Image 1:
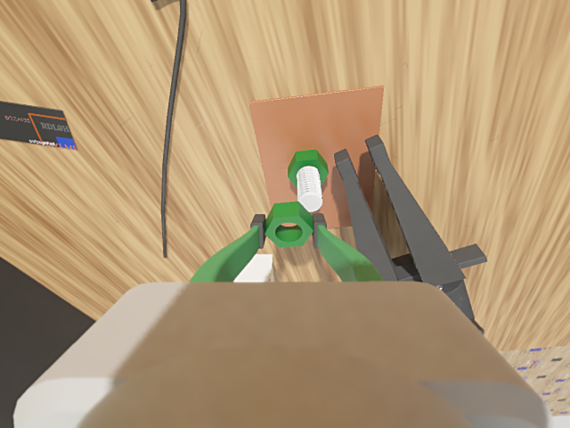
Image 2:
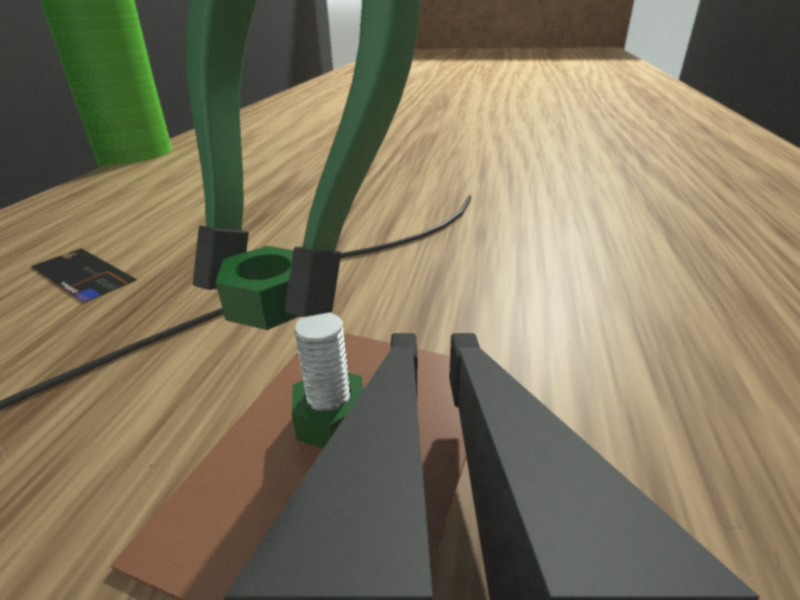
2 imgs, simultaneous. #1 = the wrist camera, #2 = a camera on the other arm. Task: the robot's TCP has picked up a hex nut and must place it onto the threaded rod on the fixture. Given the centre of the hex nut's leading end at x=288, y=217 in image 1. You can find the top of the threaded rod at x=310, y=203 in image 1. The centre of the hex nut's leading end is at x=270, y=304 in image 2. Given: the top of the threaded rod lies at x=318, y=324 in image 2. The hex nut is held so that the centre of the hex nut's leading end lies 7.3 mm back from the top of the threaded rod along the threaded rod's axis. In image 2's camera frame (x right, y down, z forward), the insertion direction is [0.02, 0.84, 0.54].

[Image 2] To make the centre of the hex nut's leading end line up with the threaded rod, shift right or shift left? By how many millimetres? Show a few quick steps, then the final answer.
Leading end at x=270, y=304, threaded rod at x=318, y=324
Gap along the axis ≈ 7.3 mm
Pushed straight on, it lands at x=274, y=322
Its miss has a component of 42.7 px left
Scale that way ≈ 3.15 px/mm
Offset = 42.7 / 3.15 = 13.6 mm
=> 13.6 mm right

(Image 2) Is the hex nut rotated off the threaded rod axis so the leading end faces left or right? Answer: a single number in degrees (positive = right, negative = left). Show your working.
Leading end at x=270, y=304
10 mm back along its center line: x=265, y=276
If it were straight, that would be at x=264, y=276
The difference has a component of 0.4 px right
At about 3.37 px/mm, that's 0.4 / 3.37 = 0.1 mm
Its rear end leans asin(0.1 / 10) = 1° that way, so its leading end points left
=> -1

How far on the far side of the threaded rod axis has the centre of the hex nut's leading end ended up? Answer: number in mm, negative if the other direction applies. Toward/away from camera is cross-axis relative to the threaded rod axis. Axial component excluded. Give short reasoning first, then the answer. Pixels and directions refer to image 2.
Image 2: leading end at x=270, y=304, threaded rod at x=318, y=324
Image 1: leading end at x=288, y=217, threaded rod at x=310, y=203
Let g be the gap along the axis, d the offset away from image 2's camera, and s the offset to the right in image 2
s ≈ -13.6 mm
In image 2 it looks 8.7 mm out along the axis: 0.82 g + 0.57 d + 0.03 s = 8.7
In image 1 it looks 7.6 mm out along the axis: 0.65 g - 0.6 d - 0.46 s = 7.6
Solving: g = 7.2 mm, d = 5.6 mm
=> +5.6
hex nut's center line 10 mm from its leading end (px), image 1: x=288, y=228
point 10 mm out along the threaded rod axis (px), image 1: x=311, y=214
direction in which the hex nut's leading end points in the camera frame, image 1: [0.01, -0.67, 0.74]
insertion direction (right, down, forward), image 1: [0.02, -0.68, 0.74]
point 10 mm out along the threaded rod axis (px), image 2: x=314, y=298
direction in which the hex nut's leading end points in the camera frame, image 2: [0.01, 0.84, 0.54]
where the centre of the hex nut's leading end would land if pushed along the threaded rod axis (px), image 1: x=288, y=209

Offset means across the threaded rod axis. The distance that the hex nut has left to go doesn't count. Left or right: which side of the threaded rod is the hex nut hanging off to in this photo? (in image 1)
left

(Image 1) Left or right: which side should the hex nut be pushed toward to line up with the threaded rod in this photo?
right
